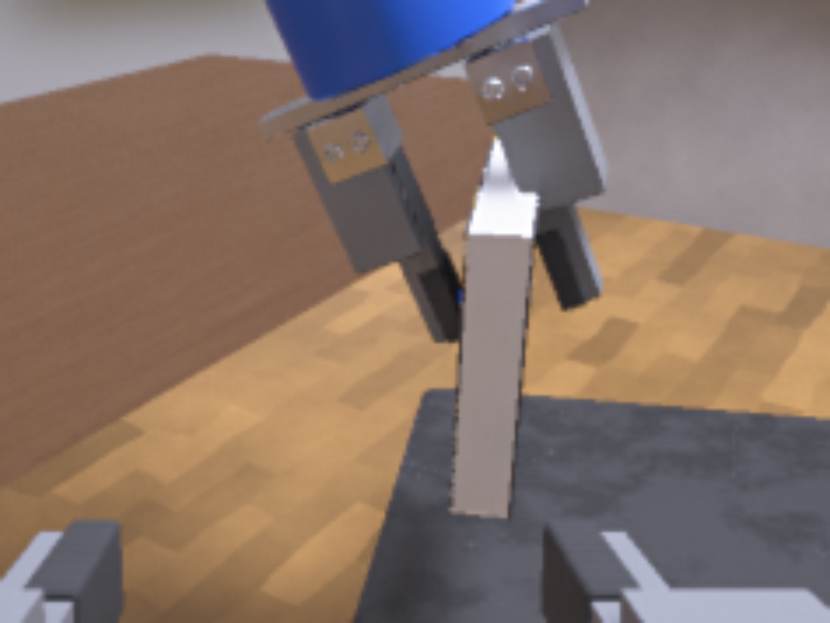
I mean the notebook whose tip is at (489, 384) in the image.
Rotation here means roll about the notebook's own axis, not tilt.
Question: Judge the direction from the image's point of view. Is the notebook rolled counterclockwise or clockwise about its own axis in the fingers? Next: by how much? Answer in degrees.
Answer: 24.2° clockwise

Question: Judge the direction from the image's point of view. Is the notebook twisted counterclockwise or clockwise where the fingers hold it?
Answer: Clockwise
